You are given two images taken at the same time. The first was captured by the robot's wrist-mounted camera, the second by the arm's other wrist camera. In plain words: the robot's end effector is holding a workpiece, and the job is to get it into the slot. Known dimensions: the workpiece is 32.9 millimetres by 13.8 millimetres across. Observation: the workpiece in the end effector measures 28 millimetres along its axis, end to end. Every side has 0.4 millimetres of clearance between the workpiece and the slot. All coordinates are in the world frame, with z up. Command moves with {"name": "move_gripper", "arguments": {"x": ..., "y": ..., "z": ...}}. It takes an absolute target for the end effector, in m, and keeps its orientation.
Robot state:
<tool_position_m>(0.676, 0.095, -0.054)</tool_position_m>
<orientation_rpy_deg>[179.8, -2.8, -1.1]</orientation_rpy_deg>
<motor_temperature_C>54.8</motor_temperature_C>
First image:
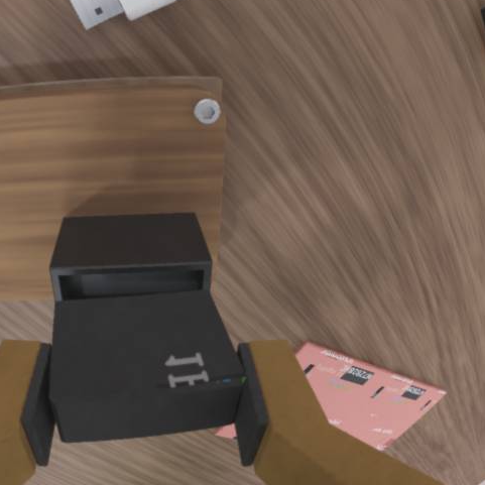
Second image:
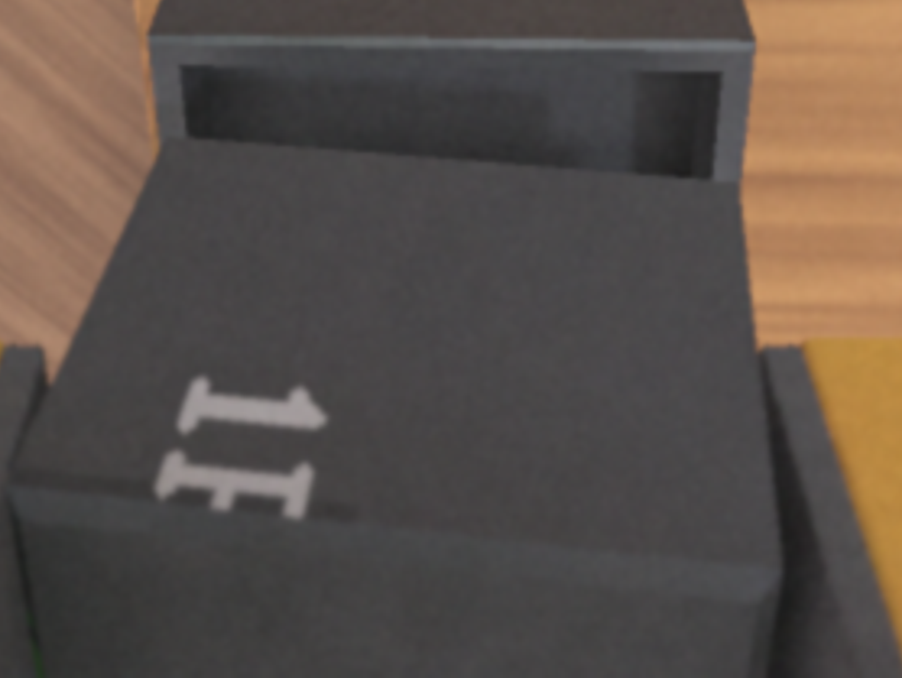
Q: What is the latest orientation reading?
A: [179.8, -2.8, -1.1]
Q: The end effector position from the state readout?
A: (0.676, 0.095, -0.054)
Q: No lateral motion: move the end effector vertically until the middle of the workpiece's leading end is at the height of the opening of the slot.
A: {"name": "move_gripper", "arguments": {"x": 0.676, "y": 0.095, "z": -0.061}}
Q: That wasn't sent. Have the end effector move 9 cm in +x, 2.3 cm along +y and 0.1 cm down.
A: {"name": "move_gripper", "arguments": {"x": 0.766, "y": 0.118, "z": -0.055}}
